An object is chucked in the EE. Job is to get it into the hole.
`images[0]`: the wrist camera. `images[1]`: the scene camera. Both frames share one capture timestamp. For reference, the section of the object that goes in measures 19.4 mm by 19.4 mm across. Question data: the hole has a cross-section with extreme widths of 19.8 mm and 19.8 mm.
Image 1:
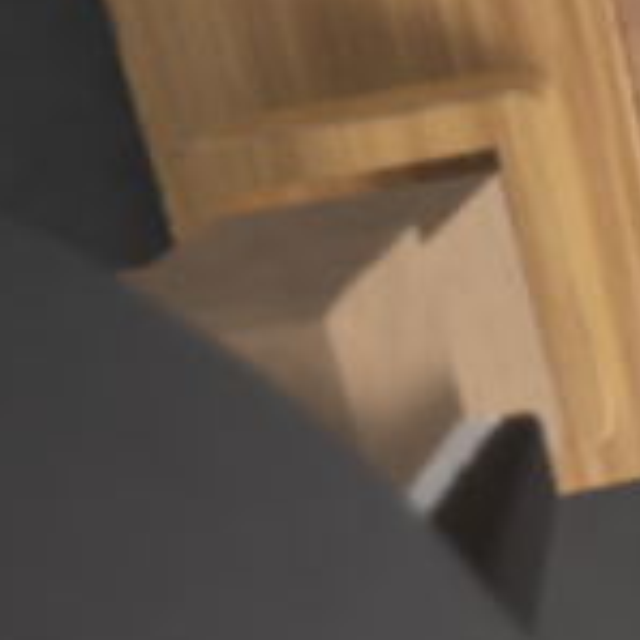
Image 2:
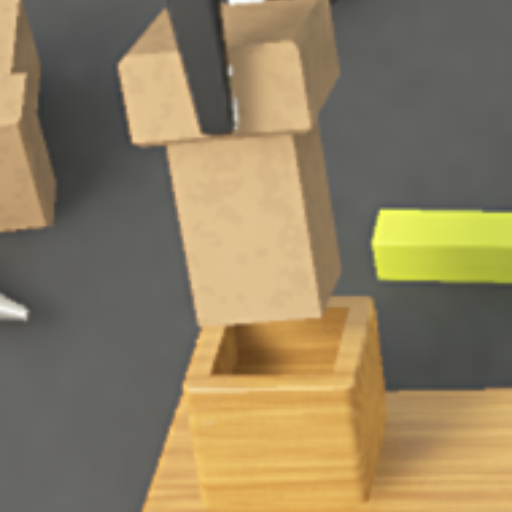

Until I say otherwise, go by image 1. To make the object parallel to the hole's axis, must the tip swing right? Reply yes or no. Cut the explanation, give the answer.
No
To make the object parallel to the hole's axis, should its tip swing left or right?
Left
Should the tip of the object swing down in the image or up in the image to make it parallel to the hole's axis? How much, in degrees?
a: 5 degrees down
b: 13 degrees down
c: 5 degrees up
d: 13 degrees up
a
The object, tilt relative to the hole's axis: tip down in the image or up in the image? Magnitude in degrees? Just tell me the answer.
5 degrees up
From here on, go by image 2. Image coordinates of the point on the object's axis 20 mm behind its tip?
(251, 180)
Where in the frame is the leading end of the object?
(271, 298)
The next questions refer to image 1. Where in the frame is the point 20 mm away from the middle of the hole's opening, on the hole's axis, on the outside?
(356, 363)
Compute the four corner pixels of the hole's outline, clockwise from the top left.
(219, 197), (496, 146), (558, 404), (292, 457)
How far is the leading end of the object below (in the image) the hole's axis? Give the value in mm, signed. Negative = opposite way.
0.0
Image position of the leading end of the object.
(396, 327)
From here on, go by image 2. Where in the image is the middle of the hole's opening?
(280, 341)
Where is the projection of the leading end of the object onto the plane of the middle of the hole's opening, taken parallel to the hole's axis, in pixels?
(278, 345)
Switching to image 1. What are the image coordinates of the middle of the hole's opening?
(393, 303)
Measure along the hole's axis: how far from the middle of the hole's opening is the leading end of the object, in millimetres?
8.9 mm
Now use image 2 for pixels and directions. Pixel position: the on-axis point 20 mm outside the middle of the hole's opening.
(265, 234)
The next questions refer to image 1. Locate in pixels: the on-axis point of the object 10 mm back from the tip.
(354, 372)
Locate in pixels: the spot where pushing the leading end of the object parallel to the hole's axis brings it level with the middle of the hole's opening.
(410, 302)
